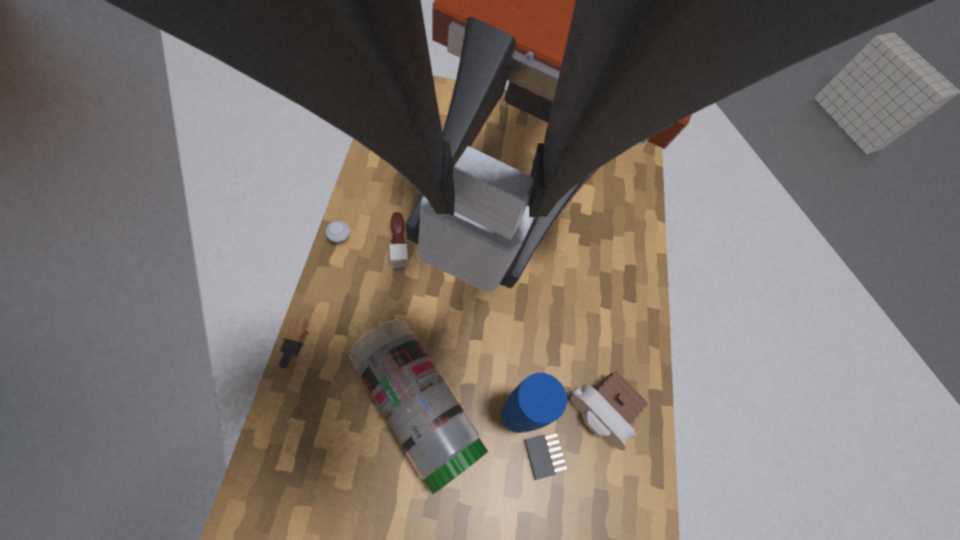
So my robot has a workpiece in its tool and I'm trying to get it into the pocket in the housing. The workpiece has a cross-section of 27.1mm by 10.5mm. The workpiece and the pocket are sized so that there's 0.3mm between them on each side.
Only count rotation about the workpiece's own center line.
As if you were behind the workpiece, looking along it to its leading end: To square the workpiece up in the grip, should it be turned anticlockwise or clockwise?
Anticlockwise
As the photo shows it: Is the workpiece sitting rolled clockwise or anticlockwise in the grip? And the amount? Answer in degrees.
25 deg clockwise
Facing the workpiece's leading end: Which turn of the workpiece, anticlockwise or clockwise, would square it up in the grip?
Clockwise
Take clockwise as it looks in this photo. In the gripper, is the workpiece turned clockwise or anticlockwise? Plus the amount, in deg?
25 deg clockwise
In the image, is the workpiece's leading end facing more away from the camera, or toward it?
Away
